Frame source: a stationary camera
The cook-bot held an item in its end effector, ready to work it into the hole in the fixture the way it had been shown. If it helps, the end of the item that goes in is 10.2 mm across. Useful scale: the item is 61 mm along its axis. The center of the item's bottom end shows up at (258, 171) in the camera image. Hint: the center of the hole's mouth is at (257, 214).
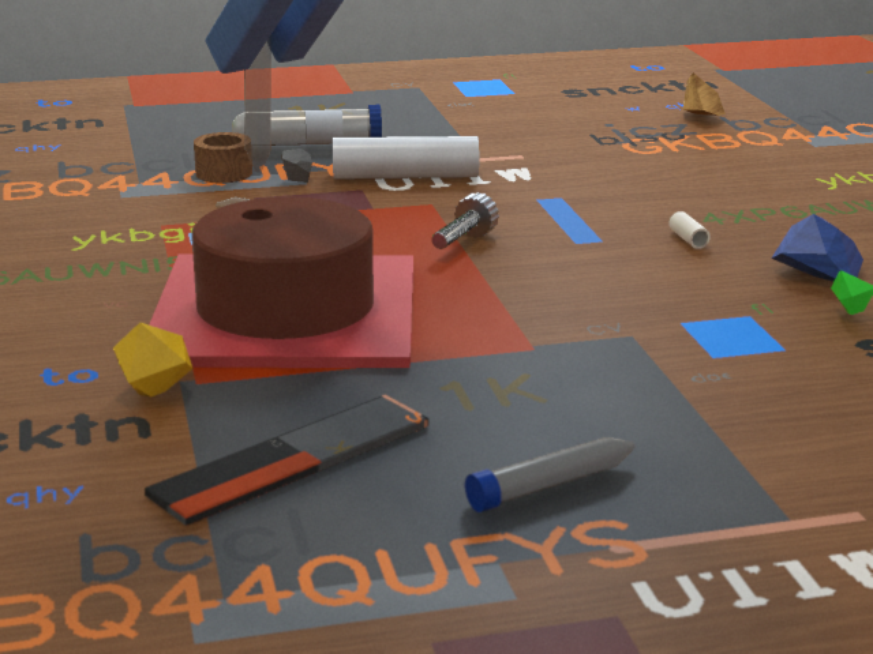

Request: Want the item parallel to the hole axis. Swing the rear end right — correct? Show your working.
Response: Bottom at (258, 171)
30 mm back along its center line: (257, 97)
If it were straight, that would be at (254, 97)
The difference has a component of 2.7 px right
At about 2.6 px/mm, that's 2.7 / 2.6 = 1.0 mm
Its rear end leans asin(1.0 / 30) = 2° that way, so its bottom points left
=> No
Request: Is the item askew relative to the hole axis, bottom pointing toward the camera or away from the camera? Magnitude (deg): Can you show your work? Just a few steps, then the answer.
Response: Bottom at (258, 171)
30 mm back along its center line: (257, 97)
If it were straight, that would be at (254, 97)
The difference has a component of 0.2 px away from the camera
At about 0.71 px/mm, that's 0.2 / 0.71 = 0.3 mm
Its rear end leans asin(0.3 / 30) = 1° that way, so its bottom points toward the camera
=> Toward, 1 deg
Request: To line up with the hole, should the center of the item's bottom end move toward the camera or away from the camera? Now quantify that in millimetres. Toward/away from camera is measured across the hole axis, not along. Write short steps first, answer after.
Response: Bottom at (258, 171), hole at (257, 214)
Gap along the axis ≈ 18.8 mm
Pushed straight in, it lands at (260, 216)
Its miss has a component of 1.9 px toward the camera
Scale that way ≈ 0.86 px/mm
Offset = 1.9 / 0.86 = 2.2 mm
=> Away, 2.2 mm
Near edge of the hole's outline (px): (257, 219)
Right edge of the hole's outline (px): (272, 213)
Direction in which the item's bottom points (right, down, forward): [-0.04, 0.91, 0.40]
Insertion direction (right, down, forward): [-0.01, 0.91, 0.42]
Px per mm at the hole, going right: 2.5
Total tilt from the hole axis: 2 deg
